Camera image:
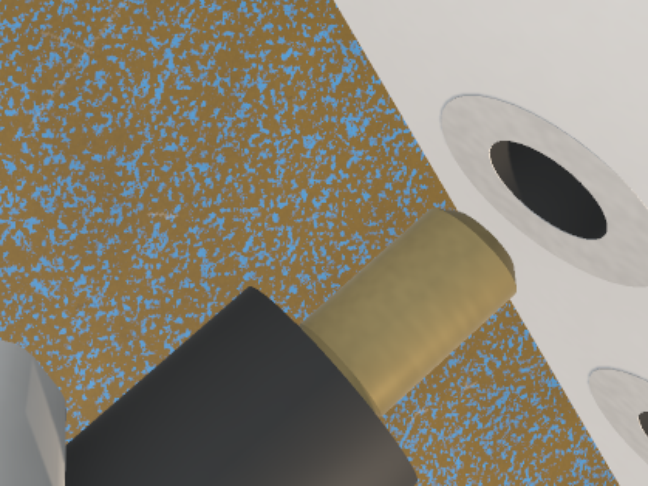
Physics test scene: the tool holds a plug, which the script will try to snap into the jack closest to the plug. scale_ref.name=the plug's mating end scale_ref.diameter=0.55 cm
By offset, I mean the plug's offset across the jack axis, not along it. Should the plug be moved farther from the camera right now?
No
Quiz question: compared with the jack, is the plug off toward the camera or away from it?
Away from it
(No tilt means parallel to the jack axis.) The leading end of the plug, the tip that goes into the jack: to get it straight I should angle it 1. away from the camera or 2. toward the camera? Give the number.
1
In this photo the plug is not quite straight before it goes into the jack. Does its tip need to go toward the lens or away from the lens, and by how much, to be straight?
Away from the lens, 4°
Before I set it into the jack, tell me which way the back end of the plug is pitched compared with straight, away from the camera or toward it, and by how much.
Away from the camera by 4°
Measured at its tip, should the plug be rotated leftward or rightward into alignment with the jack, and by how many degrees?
Leftward, 3°
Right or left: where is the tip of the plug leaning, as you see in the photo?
right
